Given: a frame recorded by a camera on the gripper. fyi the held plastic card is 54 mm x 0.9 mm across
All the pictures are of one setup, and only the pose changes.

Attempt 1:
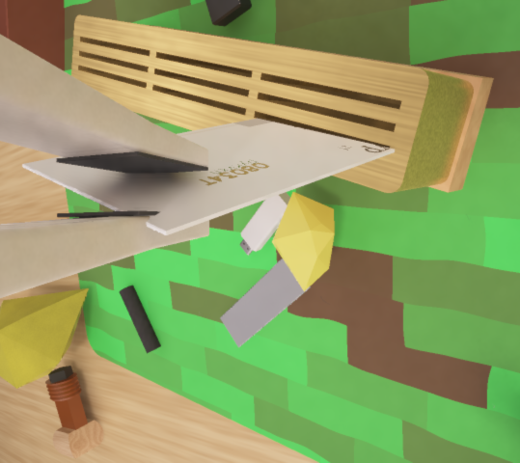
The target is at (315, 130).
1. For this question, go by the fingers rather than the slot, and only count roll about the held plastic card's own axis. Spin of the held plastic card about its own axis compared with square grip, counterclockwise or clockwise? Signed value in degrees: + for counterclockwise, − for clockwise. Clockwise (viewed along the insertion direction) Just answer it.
-18.7

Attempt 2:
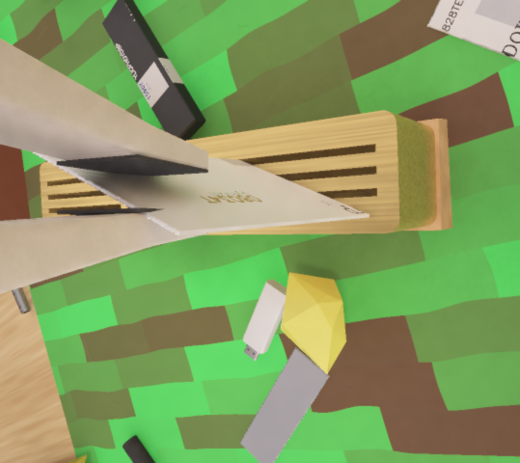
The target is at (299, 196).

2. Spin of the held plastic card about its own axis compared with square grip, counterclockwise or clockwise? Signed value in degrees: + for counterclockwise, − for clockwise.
-23.4

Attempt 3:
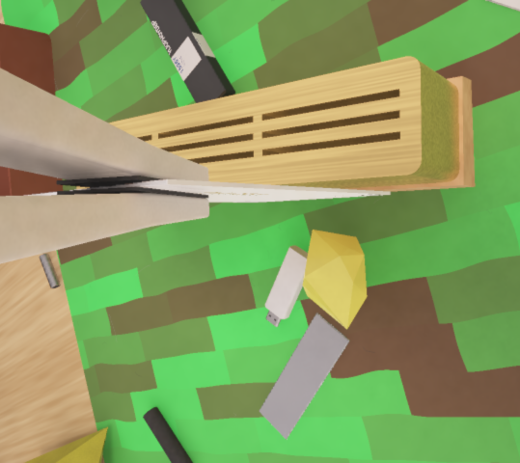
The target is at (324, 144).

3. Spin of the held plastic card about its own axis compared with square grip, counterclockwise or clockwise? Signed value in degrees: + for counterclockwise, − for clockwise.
0.0

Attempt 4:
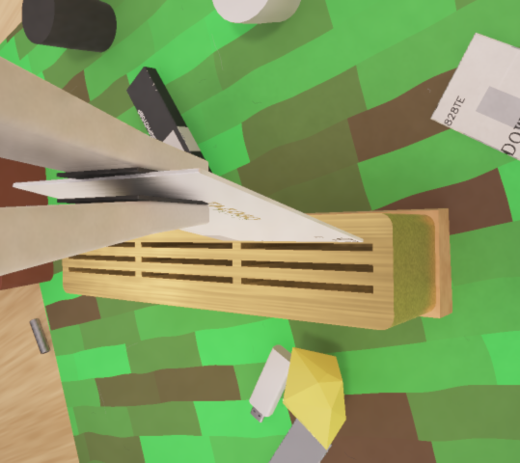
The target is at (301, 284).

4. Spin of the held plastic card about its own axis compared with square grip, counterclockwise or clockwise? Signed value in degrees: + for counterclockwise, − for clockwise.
-0.6

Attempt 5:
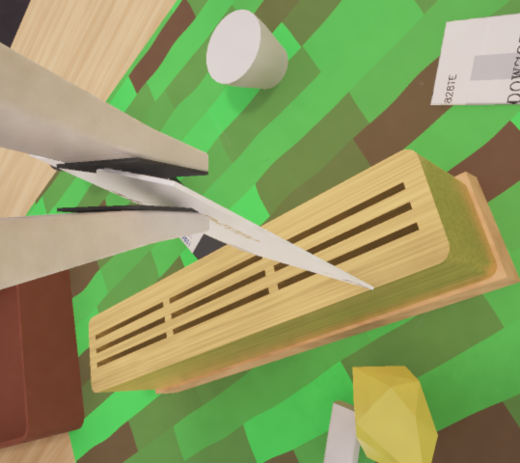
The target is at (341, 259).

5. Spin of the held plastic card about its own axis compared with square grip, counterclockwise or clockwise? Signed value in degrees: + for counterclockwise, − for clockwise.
-12.2

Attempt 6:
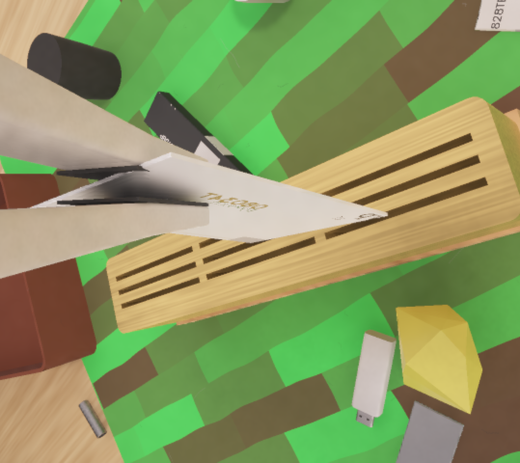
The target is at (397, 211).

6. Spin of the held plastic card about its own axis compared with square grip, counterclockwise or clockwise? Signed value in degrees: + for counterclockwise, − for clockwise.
9.1

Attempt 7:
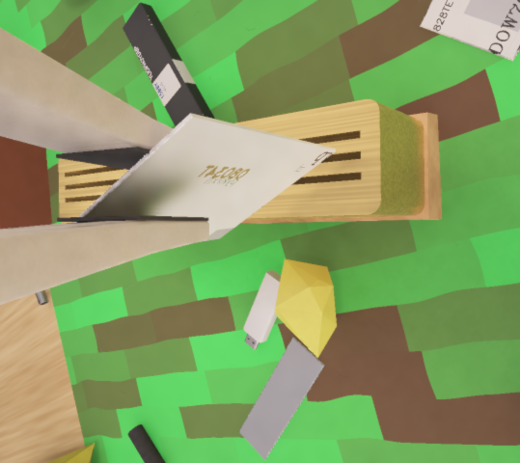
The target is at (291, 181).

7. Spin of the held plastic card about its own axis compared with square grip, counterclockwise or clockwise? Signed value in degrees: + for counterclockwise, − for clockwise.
32.1

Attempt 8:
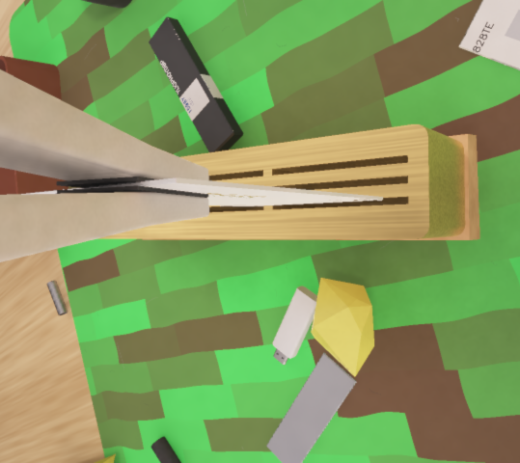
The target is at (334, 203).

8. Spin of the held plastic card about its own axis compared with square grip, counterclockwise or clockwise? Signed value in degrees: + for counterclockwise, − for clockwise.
0.0
